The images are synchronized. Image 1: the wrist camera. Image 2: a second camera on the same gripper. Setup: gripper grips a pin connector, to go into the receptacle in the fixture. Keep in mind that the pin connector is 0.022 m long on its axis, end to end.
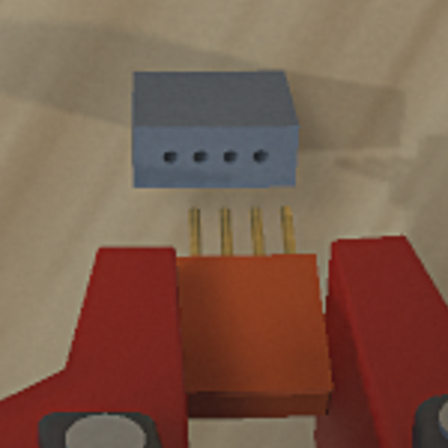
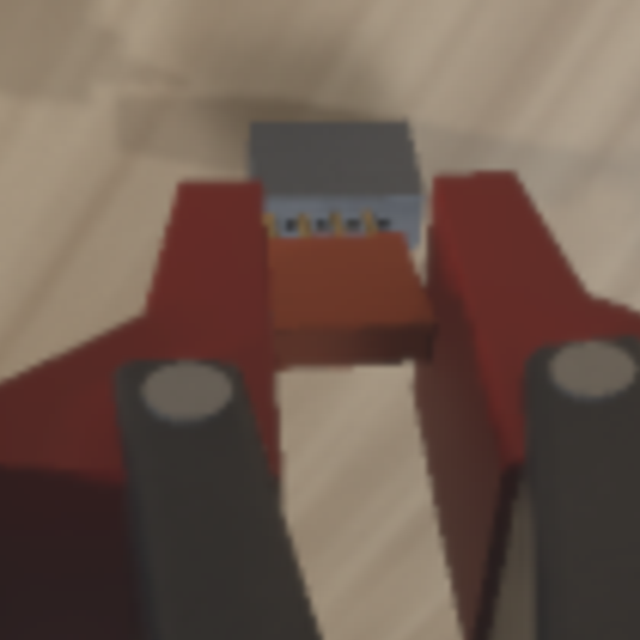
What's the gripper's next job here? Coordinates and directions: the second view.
Swing the pin connector's back end 3 degrees left and 13 degrees away from the camera, pivoting on its leading end. Shift the pin connector 1.4 mm right and 3.9 mm away from the camera. Then slide it straight in.
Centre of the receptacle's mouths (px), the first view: (215, 158)
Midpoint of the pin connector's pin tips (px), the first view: (240, 211)
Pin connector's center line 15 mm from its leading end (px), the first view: (249, 342)
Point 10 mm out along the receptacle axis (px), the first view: (224, 218)
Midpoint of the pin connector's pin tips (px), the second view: (318, 217)
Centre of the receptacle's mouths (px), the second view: (337, 225)
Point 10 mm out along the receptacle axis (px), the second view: (347, 303)
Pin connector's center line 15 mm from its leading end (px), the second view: (340, 303)
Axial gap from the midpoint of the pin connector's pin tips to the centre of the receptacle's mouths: 3.2 mm
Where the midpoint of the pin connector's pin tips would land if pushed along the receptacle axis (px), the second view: (315, 193)
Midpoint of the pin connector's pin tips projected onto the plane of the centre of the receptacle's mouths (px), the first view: (237, 192)
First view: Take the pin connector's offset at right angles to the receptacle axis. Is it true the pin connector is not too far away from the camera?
No
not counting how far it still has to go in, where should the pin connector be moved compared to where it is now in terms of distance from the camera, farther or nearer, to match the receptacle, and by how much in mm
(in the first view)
nearer, 3.9 mm
